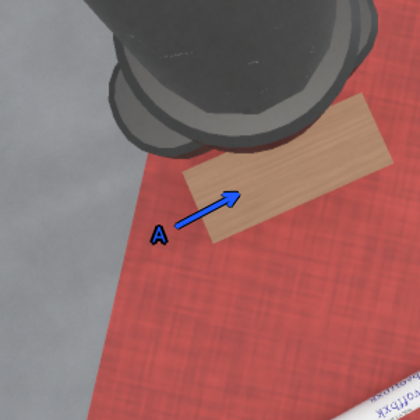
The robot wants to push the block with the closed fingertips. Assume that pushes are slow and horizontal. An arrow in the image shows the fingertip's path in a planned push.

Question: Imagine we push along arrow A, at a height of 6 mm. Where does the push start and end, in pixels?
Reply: From (177, 226) to (236, 194)

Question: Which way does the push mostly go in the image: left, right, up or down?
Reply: right

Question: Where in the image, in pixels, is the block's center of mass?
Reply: (286, 167)

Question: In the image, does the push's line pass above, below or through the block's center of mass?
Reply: Through it

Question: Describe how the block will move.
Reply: It slides along with almost no turn.
